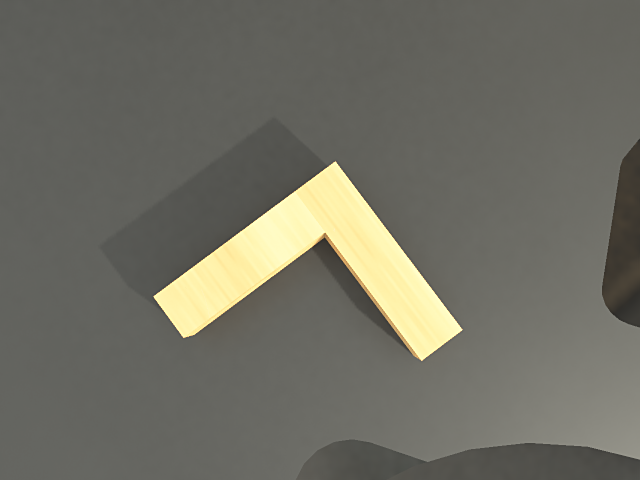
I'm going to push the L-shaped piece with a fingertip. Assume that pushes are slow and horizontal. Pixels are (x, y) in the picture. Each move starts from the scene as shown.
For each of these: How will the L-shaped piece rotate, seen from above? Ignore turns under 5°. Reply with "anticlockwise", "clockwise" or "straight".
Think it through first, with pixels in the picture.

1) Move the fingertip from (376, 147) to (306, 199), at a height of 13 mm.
Center of mass: (315, 263)
Looking along the push, its line passes 25 mm right of the center of mass.
Pushing on the right turns it counterclockwise.
Answer: anticlockwise

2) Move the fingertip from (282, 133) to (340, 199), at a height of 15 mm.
Center of mass: (315, 263)
Looking along the push, its line passes 26 mm left of the center of mass.
Pushing on the left turns it clockwise.
Answer: clockwise

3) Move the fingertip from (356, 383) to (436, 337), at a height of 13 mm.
Center of mass: (315, 263)
Looking along the push, its line passes 53 mm right of the center of mass.
Pushing on the right turns it counterclockwise.
Answer: anticlockwise

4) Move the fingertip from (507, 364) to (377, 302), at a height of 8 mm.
Center of mass: (315, 263)
Looking along the push, its line passes 3 mm left of the center of mass.
That leaves almost no lever to turn it.
Answer: straight

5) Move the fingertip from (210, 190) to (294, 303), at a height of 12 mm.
Center of mass: (315, 263)
Looking along the push, its line passes 17 mm right of the center of mass.
Pushing on the right turns it counterclockwise.
Answer: anticlockwise
